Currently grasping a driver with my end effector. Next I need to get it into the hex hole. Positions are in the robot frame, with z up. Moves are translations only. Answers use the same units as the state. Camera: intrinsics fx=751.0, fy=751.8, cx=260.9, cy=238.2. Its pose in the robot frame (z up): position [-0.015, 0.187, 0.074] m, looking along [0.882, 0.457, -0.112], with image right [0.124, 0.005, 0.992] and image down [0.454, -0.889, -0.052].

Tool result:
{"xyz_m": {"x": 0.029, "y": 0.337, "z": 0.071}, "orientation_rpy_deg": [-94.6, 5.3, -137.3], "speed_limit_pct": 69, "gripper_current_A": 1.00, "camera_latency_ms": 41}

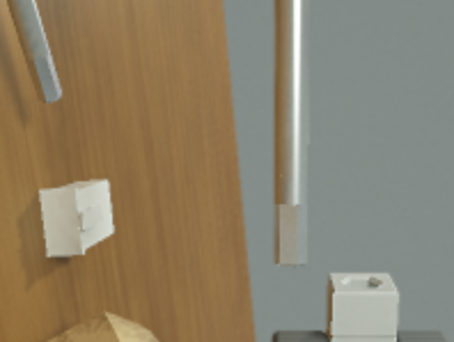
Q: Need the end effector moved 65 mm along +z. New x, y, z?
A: {"x": 0.029, "y": 0.337, "z": 0.136}
